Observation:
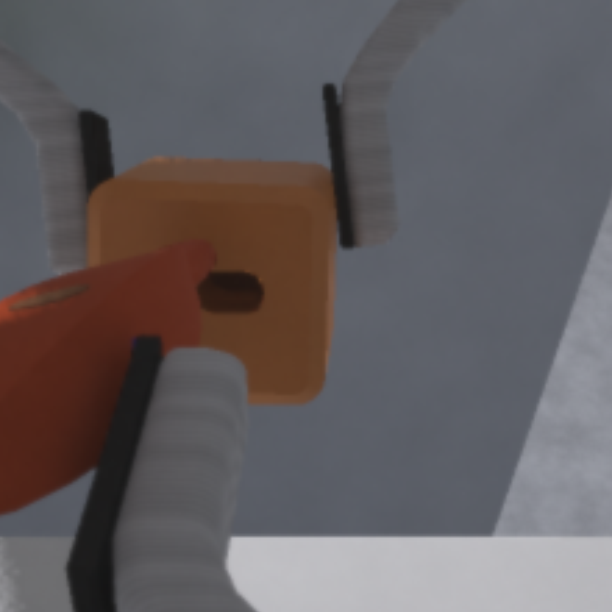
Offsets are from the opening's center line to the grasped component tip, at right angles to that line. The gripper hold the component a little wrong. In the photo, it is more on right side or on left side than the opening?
Left side
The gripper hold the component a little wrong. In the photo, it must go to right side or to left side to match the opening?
Right side
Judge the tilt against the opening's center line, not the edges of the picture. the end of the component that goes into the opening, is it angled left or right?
right
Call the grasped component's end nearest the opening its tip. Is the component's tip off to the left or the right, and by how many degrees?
The right, 2.2°
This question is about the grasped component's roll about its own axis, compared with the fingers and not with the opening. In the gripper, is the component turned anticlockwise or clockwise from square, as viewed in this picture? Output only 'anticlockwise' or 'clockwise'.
anticlockwise
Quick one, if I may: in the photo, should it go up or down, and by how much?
Down, 4 mm
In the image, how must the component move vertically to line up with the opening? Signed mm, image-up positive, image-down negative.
-4 mm
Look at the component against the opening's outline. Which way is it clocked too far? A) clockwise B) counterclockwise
B
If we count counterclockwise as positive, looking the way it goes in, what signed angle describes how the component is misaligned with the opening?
16.3°
